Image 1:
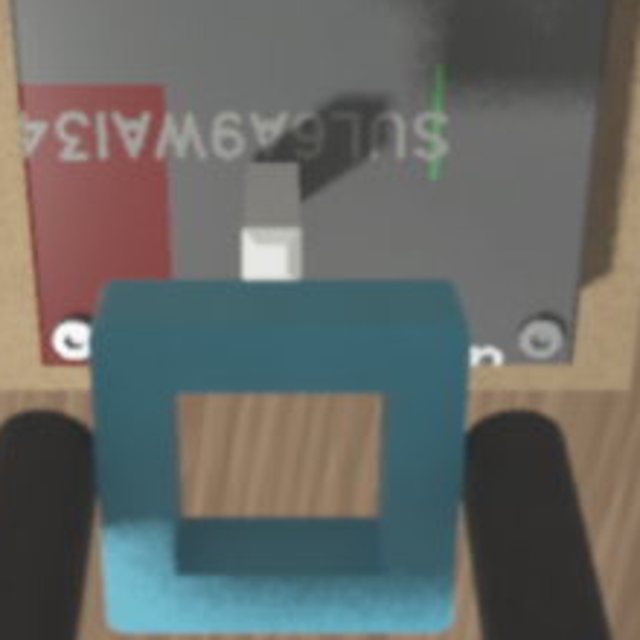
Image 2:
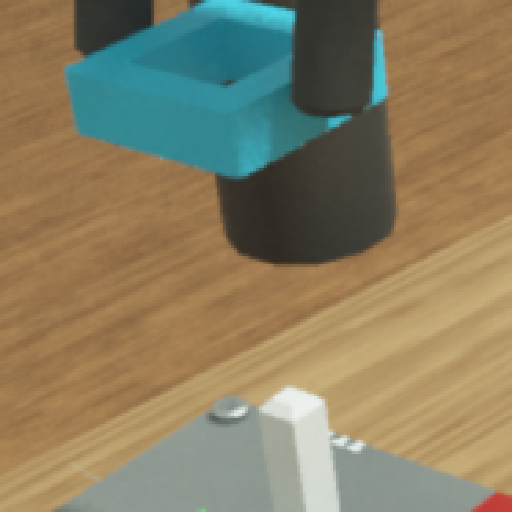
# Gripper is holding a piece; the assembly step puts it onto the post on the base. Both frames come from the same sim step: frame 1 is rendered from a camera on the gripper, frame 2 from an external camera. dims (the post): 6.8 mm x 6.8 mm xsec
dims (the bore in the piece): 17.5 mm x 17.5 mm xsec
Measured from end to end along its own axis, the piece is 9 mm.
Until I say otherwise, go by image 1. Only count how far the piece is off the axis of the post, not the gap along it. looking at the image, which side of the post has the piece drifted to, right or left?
right
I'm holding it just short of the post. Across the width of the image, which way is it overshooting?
To the right.
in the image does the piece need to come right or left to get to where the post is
left
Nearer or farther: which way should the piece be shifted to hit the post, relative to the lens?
Farther
